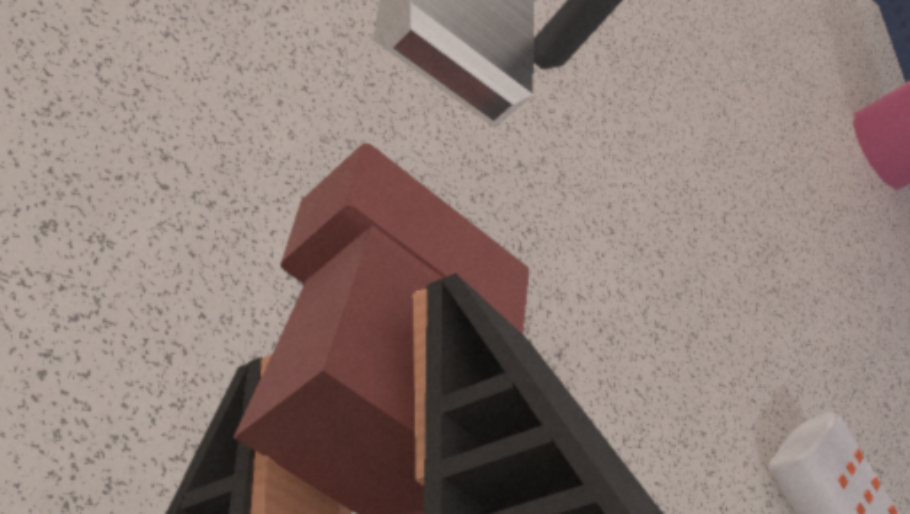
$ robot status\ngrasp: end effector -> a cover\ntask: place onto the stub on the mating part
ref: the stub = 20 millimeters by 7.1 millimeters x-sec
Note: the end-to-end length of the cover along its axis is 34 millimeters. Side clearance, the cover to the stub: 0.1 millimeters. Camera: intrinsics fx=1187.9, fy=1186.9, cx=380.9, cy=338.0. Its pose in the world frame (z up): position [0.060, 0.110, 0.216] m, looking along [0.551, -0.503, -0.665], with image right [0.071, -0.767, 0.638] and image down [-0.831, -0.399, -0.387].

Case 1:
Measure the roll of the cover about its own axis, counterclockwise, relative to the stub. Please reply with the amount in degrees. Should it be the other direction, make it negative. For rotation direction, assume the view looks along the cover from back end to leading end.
-1
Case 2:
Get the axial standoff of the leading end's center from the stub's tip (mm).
19.9 mm
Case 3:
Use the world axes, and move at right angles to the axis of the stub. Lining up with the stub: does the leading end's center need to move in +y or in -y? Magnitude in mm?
+y, 2.8 mm
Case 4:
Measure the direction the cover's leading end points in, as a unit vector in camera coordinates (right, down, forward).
[0.15, -0.70, 0.70]
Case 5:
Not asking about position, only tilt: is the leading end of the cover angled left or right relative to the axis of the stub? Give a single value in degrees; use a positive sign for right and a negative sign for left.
+4
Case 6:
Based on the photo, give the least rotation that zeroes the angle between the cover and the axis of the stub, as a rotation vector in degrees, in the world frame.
[0, 0, 5]
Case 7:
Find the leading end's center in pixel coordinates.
[416, 235]
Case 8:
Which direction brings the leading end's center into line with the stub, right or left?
Right
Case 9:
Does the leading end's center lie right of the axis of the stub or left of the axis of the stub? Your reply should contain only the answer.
Left
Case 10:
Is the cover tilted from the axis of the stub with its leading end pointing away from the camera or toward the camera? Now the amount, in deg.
Away, 3°
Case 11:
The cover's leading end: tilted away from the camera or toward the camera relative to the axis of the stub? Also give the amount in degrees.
Away, 3°
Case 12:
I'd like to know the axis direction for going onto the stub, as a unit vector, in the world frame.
[0.99, -0.10, -0.09]
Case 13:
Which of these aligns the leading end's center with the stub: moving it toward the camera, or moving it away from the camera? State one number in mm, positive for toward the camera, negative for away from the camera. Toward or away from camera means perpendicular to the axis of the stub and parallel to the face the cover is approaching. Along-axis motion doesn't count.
+8.2
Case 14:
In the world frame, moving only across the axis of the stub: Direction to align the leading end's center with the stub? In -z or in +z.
+z
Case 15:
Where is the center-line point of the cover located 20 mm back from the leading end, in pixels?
[390, 357]
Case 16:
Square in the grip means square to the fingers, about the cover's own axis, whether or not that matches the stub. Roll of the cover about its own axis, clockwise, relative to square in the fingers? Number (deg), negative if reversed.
-15
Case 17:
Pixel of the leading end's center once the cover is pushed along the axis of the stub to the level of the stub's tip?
[426, 127]
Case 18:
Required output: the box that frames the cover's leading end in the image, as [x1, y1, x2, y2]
[297, 138, 533, 321]
